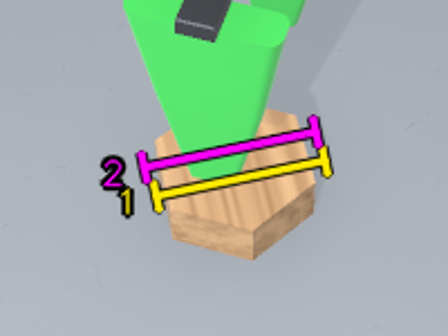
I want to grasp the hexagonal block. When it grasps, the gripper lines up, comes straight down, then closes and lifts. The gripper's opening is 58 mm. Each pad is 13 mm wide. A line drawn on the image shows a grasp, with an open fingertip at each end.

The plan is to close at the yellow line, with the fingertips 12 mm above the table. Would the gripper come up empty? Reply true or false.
false
